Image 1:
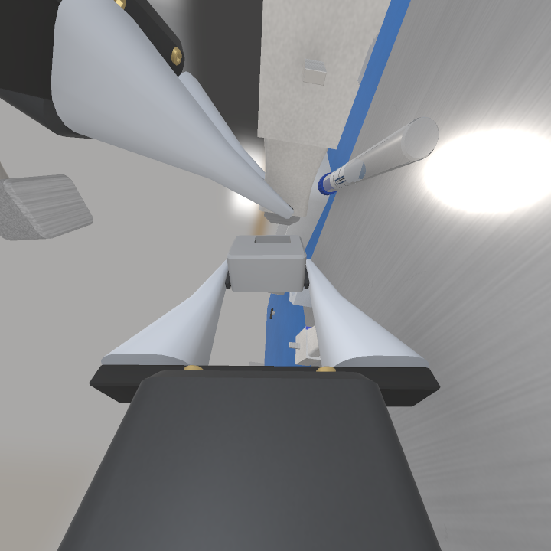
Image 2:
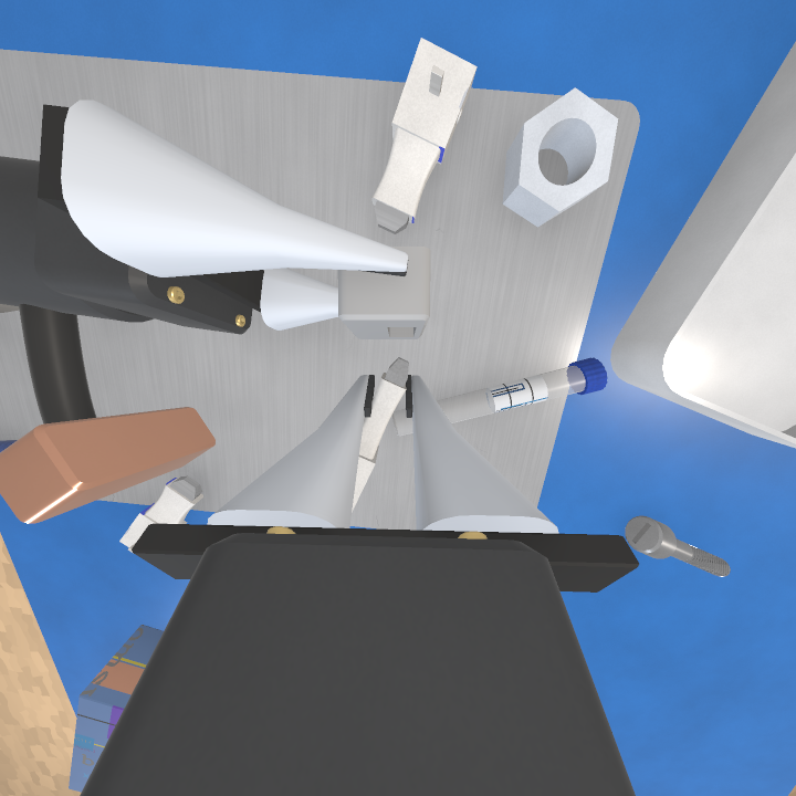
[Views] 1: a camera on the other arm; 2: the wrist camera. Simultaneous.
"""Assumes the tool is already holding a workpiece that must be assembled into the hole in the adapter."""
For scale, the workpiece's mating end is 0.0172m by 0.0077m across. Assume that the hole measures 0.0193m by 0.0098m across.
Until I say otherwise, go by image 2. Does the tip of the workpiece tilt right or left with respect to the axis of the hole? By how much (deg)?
25° right

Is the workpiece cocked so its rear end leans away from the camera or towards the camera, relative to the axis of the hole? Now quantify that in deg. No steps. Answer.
8° away

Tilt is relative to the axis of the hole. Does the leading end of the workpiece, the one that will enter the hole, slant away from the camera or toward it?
toward

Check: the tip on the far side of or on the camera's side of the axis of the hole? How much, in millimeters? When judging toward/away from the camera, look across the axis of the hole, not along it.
4.1 mm to the far side
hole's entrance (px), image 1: [272, 239]
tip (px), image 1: [280, 221]
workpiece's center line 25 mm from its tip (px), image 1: [289, 173]
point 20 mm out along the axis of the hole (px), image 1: [272, 200]
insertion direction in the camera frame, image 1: [0.01, 0.84, 0.55]
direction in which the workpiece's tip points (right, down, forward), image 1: [-0.11, 0.53, 0.84]
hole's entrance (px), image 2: [401, 332]
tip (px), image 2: [403, 359]
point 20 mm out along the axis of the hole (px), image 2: [401, 386]
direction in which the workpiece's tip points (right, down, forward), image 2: [0.42, -0.89, -0.19]
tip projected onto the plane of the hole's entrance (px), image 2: [403, 334]
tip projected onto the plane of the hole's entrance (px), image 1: [280, 239]

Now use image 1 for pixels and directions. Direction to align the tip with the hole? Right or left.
left

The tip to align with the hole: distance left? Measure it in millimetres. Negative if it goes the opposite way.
4.1
